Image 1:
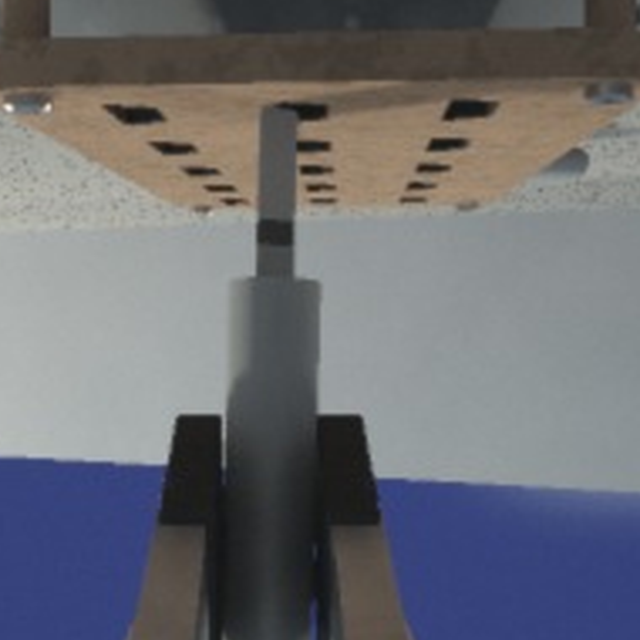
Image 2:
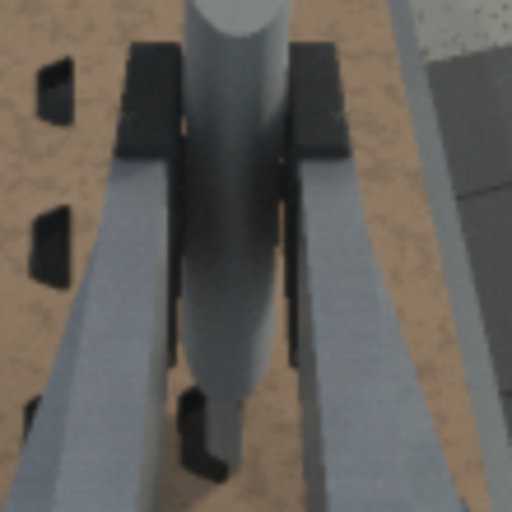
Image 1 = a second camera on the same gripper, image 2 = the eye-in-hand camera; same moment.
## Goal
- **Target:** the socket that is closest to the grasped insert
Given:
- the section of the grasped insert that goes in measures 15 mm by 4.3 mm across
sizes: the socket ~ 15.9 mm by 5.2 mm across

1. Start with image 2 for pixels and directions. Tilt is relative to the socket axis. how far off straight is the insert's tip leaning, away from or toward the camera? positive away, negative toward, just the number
+2.1°
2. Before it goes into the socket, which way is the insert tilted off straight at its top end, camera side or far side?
Camera side
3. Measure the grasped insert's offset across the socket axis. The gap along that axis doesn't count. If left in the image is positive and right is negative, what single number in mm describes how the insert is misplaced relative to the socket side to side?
-3 mm
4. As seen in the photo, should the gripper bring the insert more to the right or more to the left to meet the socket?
It should bring it more to the left.
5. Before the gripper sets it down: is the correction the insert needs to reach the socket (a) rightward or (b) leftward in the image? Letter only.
b
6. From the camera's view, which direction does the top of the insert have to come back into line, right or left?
Left
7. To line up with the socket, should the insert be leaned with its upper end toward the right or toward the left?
Its upper end should be leaned toward the left.
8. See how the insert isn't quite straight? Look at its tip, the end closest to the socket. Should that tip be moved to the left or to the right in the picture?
Right
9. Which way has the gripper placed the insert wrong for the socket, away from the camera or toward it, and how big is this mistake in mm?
Away from the camera, 1 mm.
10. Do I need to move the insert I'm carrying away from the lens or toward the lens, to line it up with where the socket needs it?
I need to move it toward the lens.
